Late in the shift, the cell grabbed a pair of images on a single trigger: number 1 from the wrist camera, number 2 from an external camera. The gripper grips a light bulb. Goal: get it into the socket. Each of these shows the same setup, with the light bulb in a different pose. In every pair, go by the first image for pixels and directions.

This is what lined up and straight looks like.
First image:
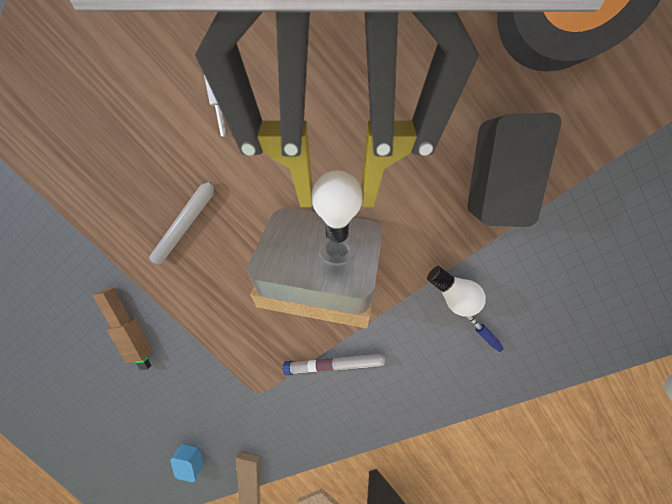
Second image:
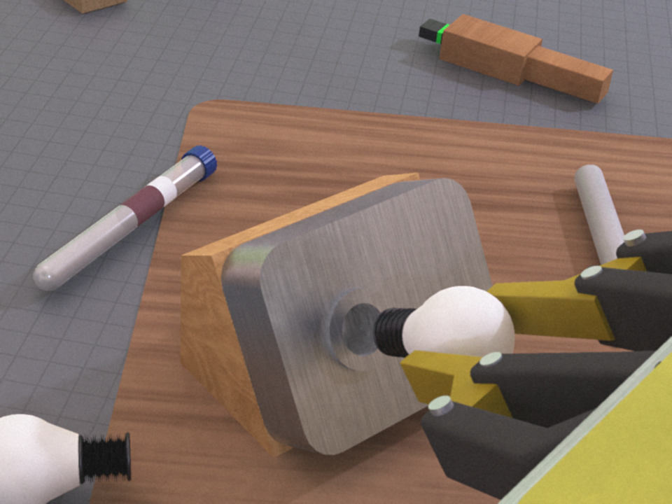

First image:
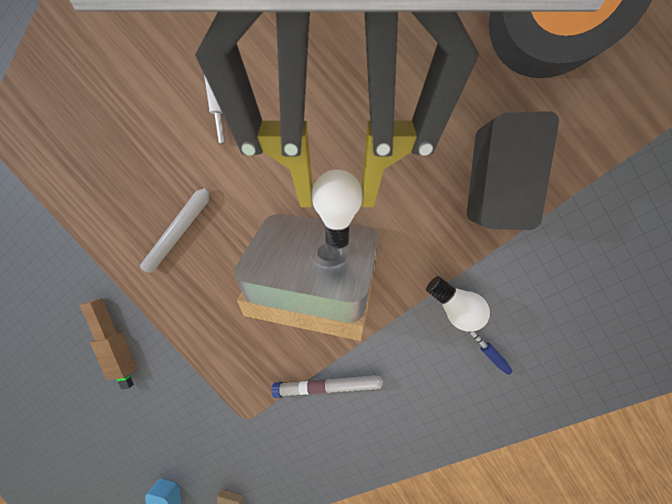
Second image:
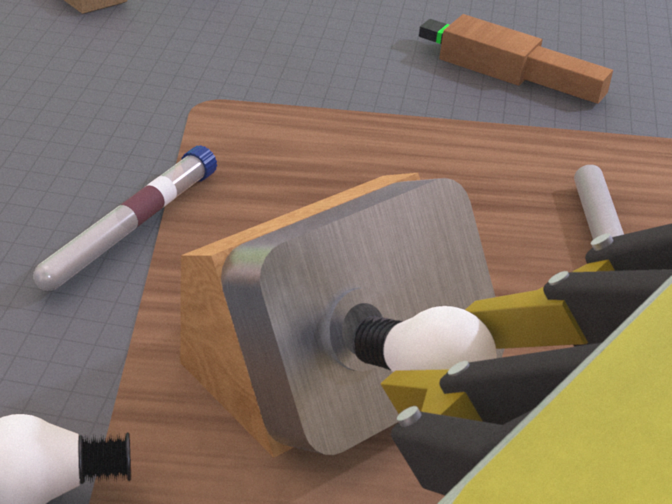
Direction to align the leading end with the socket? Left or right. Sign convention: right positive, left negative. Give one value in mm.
-4.0
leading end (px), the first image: (337, 242)
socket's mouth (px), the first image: (329, 251)
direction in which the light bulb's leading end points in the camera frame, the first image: [0.00, 0.77, 0.64]

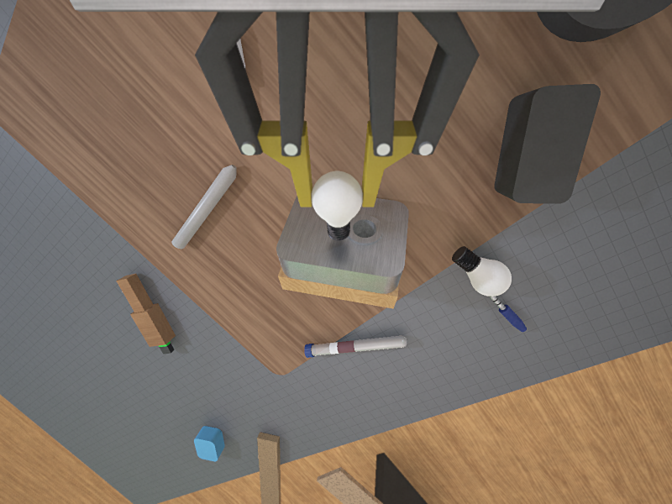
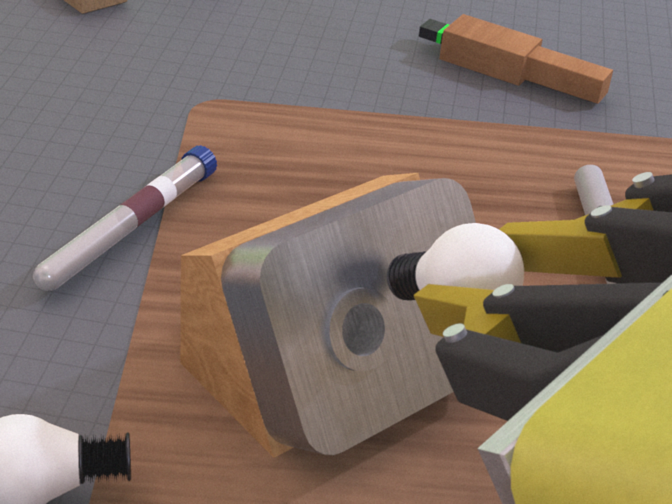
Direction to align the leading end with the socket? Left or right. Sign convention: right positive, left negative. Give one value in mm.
13.8
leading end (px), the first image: (338, 232)
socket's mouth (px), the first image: (364, 228)
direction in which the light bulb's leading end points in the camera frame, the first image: [0.04, 0.53, 0.85]

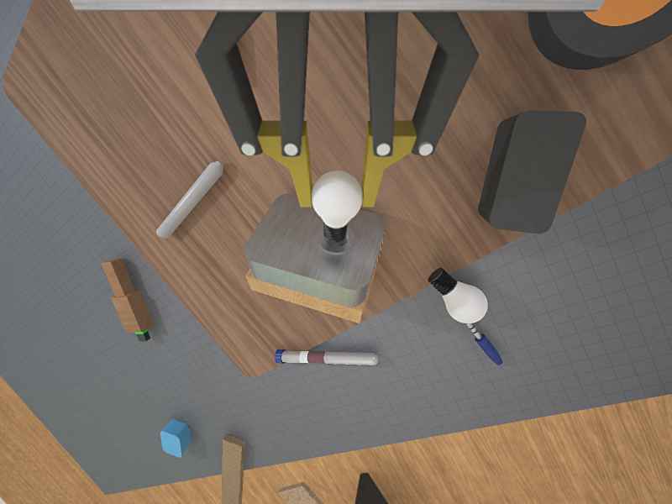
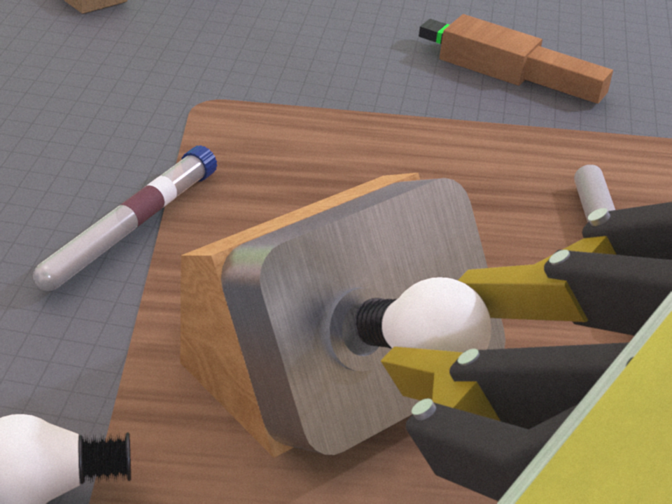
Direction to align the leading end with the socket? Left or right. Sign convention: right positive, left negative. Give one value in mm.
0.8
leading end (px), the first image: (335, 234)
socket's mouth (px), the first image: (336, 237)
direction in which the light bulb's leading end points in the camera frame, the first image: [-0.04, 0.59, 0.81]
